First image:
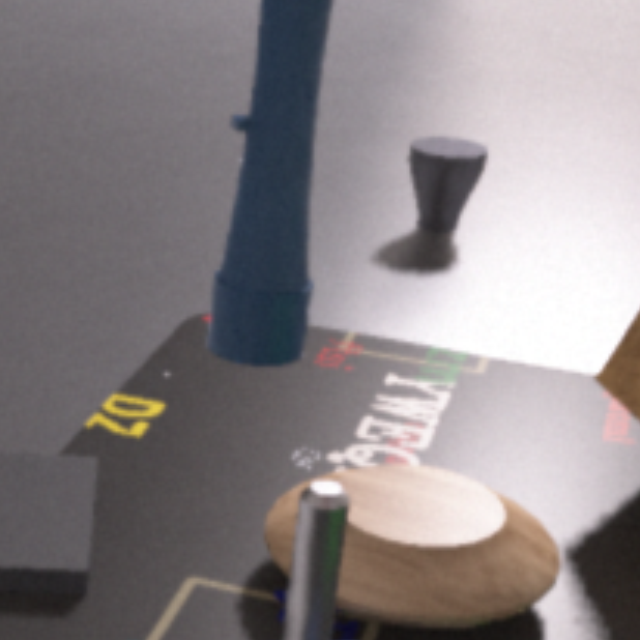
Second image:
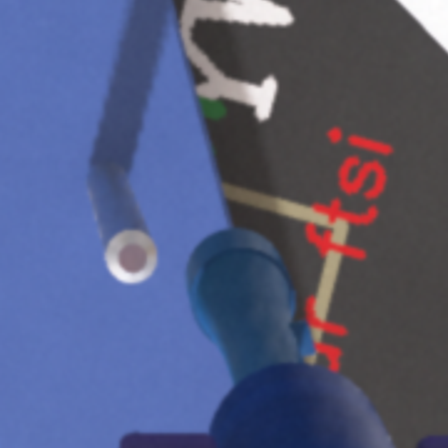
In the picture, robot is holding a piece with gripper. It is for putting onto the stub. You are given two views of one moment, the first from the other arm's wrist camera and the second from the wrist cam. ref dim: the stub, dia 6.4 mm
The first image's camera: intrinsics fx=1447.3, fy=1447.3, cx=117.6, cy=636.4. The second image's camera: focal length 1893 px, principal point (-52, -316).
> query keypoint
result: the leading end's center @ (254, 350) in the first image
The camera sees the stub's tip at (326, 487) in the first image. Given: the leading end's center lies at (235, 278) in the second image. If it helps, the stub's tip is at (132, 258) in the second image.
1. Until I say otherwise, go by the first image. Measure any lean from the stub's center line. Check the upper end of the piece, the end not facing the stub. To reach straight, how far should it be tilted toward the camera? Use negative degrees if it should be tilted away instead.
3°
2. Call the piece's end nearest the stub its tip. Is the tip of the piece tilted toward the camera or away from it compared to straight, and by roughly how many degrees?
Toward the camera, 3°
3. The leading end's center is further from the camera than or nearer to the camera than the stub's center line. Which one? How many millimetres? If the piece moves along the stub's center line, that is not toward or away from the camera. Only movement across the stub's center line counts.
Nearer, 2 mm
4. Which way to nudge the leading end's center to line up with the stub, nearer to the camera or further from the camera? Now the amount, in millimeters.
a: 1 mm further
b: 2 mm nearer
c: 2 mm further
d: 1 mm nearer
c
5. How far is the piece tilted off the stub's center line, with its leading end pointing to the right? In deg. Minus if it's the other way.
-1
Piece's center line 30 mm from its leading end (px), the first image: (287, 82)
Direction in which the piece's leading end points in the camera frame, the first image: [-0.07, 0.86, 0.50]
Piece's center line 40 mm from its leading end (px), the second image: (277, 398)
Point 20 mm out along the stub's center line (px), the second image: (144, 295)
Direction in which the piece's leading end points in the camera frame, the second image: [0.05, 0.03, 1.00]
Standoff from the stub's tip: 18 mm
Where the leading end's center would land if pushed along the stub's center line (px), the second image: (217, 245)
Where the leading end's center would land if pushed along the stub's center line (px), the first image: (242, 487)
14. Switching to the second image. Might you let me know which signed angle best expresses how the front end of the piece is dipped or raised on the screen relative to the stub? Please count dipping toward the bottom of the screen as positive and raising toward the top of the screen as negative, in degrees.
-3°
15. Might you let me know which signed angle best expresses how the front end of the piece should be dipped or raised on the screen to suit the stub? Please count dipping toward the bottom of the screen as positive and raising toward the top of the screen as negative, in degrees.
+3°
